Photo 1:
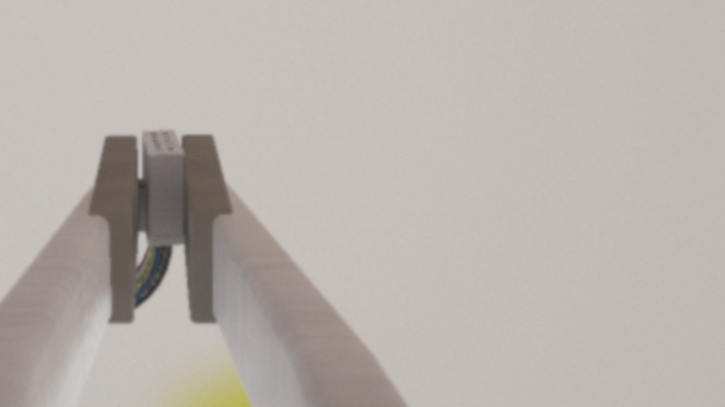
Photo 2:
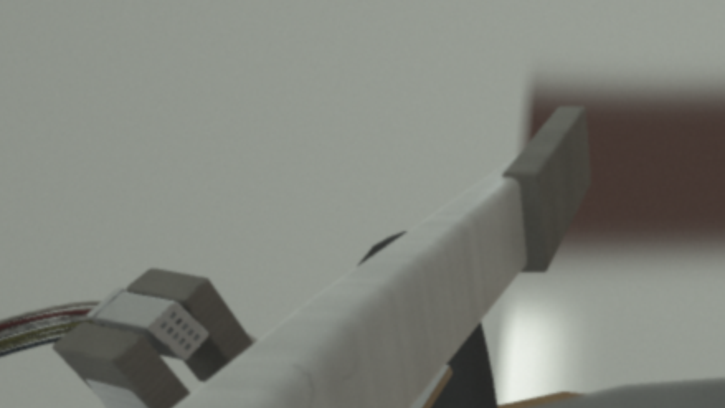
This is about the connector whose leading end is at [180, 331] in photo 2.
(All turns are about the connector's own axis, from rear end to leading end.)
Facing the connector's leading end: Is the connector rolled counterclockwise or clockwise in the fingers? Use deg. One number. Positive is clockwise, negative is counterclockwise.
-6

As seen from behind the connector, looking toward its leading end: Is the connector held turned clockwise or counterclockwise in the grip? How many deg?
clockwise, 6 degrees

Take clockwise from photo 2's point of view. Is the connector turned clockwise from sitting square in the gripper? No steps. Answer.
no
